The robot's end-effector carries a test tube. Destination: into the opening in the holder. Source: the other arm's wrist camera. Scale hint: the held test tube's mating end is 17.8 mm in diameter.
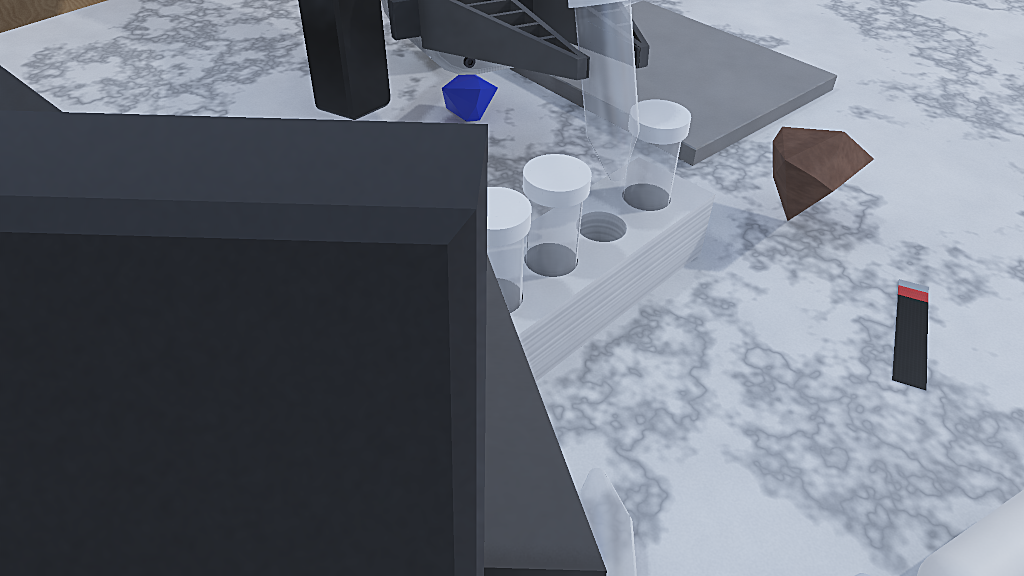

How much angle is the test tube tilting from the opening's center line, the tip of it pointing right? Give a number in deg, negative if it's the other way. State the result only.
12
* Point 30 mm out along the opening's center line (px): (610, 155)
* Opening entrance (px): (601, 226)
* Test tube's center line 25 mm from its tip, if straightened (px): (625, 114)
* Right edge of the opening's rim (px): (626, 229)
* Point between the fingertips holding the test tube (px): (613, 63)
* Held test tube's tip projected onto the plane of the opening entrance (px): (610, 226)

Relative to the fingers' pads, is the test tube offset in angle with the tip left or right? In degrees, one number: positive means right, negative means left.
0
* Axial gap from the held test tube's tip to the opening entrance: 20.5 mm
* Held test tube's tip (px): (616, 179)

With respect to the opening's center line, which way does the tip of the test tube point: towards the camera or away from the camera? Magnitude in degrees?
18° towards

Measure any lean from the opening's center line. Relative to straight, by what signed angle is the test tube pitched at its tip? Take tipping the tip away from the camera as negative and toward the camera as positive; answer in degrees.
+18°
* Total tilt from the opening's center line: 21°
